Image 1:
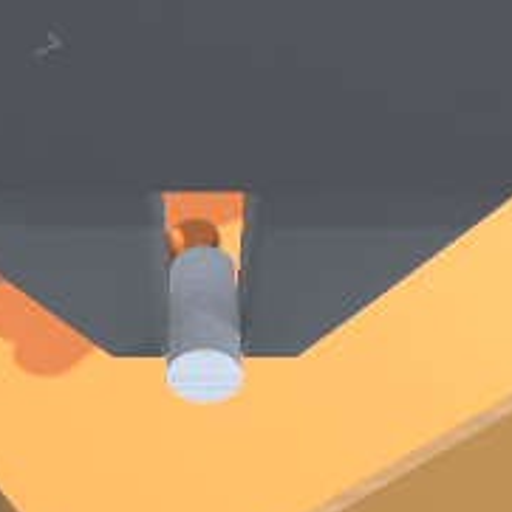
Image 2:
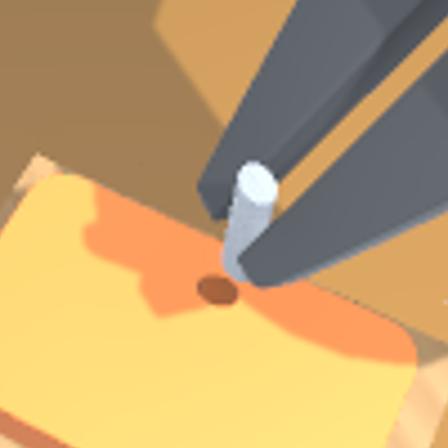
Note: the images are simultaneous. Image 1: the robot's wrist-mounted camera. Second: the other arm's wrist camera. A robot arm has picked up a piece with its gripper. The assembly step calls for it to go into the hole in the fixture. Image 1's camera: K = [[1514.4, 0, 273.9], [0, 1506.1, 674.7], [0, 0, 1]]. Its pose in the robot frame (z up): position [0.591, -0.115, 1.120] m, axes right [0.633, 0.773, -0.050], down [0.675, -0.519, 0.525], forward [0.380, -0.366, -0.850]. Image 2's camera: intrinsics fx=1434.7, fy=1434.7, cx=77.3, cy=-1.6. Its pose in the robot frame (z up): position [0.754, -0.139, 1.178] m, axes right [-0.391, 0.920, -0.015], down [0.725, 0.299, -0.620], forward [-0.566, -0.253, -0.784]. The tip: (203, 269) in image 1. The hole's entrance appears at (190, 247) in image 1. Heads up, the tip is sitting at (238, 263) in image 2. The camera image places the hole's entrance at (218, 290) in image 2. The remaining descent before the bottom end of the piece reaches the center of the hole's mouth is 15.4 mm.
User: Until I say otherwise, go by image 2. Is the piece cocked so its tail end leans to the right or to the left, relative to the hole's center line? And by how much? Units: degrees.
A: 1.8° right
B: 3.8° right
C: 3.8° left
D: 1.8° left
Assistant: A
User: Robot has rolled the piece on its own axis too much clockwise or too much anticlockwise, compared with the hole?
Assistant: clockwise
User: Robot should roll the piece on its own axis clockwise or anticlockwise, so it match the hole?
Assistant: anticlockwise
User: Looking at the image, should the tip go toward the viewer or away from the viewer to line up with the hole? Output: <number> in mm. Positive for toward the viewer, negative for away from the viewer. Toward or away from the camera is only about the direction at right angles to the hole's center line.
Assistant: -1.6
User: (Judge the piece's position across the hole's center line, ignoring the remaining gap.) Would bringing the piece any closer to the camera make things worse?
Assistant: Yes
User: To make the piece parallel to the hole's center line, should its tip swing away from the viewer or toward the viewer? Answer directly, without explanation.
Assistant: toward
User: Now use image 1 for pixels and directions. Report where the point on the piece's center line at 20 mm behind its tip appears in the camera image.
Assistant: (204, 326)
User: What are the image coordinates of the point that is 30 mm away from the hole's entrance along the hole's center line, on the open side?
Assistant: (165, 318)
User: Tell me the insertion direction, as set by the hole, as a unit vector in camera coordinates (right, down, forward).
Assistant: [0.05, -0.53, 0.85]
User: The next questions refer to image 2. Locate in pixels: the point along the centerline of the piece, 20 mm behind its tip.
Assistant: (249, 220)
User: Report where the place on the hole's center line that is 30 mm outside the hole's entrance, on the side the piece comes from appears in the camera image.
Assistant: (228, 215)
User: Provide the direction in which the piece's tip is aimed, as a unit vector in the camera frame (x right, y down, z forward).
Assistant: [0.00, 0.54, 0.84]
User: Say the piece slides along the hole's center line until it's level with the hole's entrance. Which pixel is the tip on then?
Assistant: (233, 299)
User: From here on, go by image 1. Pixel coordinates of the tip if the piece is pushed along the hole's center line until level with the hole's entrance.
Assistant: (214, 236)
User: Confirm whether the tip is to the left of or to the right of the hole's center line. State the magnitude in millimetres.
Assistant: 2.6 mm right
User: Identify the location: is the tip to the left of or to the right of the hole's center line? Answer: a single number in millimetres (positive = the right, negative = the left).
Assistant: 2.6
